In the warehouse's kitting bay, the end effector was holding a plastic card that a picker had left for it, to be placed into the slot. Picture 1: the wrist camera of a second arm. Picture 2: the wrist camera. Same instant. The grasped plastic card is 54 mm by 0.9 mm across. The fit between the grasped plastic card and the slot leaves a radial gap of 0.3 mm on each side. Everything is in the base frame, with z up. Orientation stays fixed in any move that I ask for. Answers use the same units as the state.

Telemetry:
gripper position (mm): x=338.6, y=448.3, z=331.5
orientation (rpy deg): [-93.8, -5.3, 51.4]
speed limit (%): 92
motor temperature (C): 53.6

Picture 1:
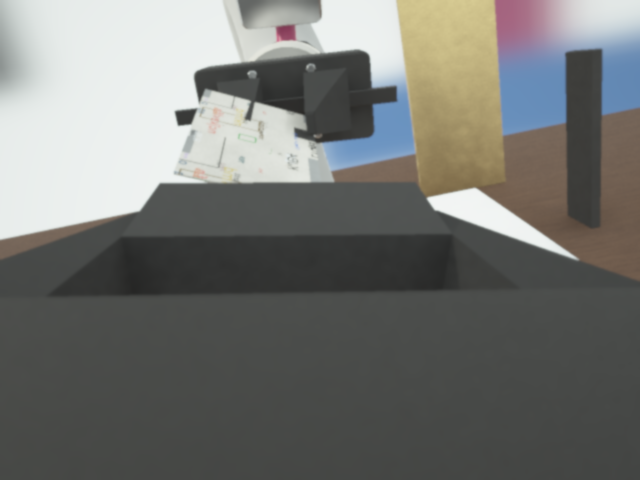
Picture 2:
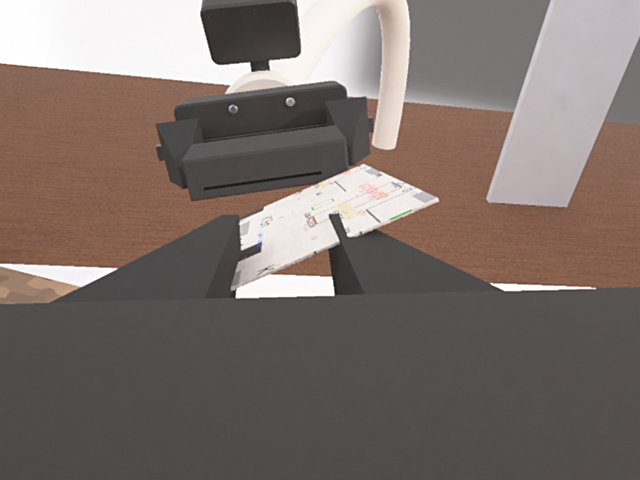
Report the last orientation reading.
[-93.8, -5.3, 51.4]
